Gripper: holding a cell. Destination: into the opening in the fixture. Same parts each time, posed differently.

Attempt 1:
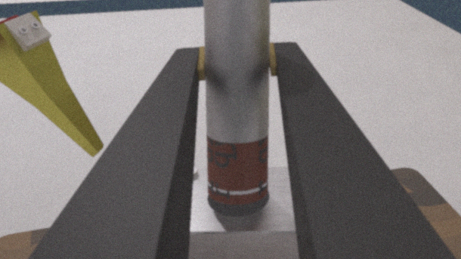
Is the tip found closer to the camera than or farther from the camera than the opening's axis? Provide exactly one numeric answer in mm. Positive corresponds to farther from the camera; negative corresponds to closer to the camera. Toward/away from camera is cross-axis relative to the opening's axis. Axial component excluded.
-2.0

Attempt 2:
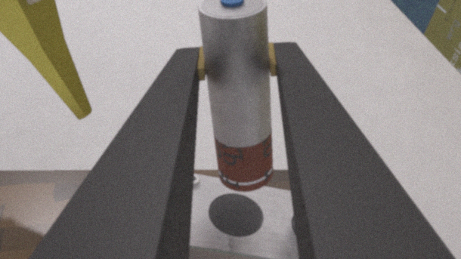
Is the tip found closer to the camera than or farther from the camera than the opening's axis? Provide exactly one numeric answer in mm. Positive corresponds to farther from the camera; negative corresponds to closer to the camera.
+5.0

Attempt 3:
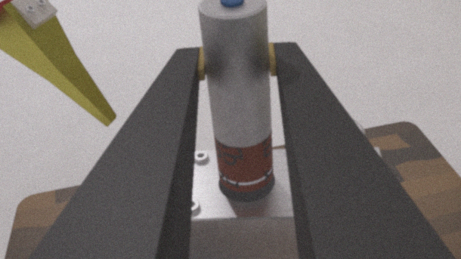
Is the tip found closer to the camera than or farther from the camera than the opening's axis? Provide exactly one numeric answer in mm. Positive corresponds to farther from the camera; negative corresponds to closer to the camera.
0.0

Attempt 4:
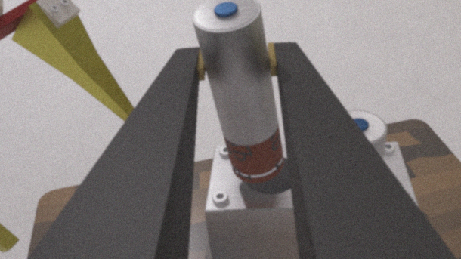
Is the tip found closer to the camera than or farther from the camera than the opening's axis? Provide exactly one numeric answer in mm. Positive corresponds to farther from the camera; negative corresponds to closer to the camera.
-0.1

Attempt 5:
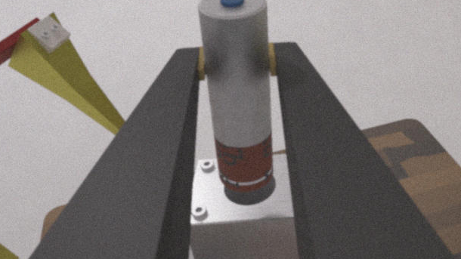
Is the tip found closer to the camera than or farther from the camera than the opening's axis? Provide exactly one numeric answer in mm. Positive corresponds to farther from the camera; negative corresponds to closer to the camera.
-9.6

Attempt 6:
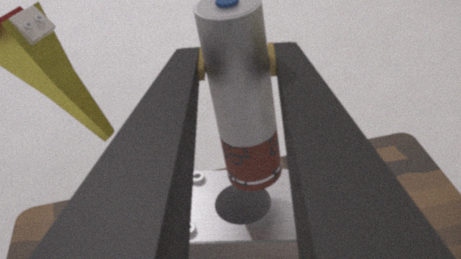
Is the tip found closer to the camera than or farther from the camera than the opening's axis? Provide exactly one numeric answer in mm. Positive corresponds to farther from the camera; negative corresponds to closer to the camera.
+3.5

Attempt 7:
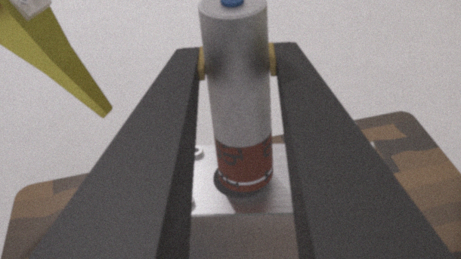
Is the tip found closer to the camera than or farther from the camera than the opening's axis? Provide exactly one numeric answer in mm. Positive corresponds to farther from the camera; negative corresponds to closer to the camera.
-1.6

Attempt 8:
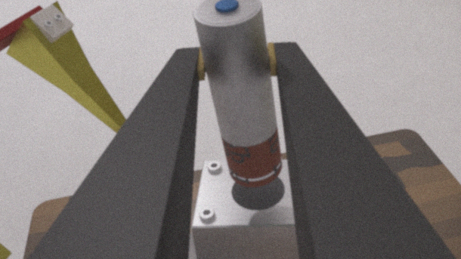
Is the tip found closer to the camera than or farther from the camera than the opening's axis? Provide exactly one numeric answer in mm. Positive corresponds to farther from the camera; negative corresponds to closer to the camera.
-2.7
